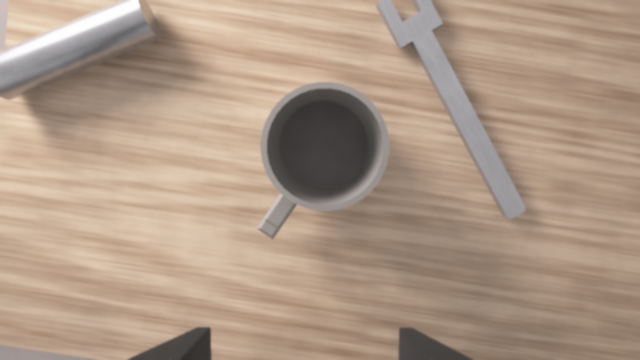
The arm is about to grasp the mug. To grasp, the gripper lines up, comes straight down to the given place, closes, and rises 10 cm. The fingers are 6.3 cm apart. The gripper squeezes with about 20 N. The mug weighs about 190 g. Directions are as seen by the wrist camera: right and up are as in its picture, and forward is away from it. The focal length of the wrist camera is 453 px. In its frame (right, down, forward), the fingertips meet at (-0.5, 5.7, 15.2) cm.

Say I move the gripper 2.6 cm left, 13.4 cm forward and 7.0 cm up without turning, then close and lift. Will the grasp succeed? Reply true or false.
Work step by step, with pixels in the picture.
Open fingertips: (220, 158) and (320, 159)
Their height above the table: 5.5 cm
Way in: clear.
The fingers overlap it by 3.1 cm from their tips.
Width at the pads: 0.9 cm
Once gripped, the pads press on it about 10° from head-on.
Weight: about 190 g
Center of mass: (318, 153), 3.0 cm horizontally from the middle of where it's gripped
The pads can hold that.
Answer: true
